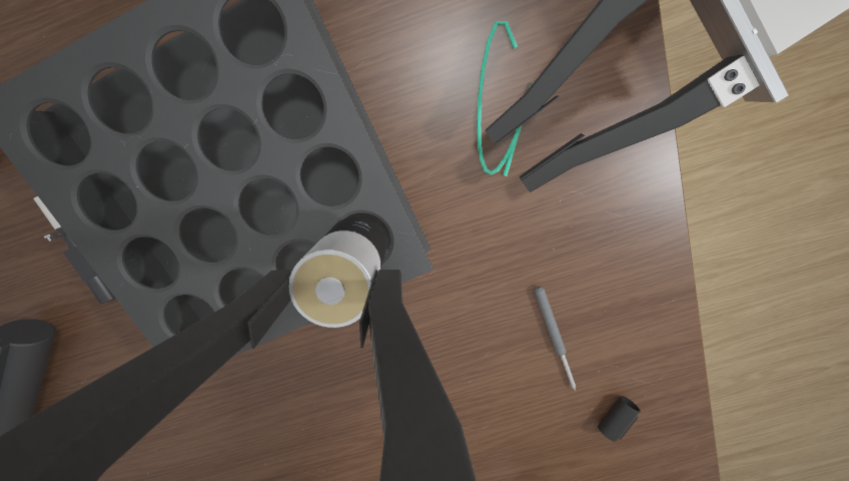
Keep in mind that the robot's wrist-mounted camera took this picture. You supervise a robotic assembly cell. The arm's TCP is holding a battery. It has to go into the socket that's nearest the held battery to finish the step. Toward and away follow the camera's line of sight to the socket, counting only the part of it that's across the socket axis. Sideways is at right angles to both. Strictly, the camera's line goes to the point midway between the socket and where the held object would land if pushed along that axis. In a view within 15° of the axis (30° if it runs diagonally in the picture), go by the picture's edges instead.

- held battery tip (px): [356, 245]
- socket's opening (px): [362, 241]
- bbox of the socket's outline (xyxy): [334, 213, 390, 267]
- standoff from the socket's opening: 17.7 mm
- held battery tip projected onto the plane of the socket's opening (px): [361, 237]
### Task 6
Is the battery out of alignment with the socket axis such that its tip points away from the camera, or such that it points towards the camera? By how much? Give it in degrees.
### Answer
0.0 deg
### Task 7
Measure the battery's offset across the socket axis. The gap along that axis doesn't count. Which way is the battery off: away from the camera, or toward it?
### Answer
toward
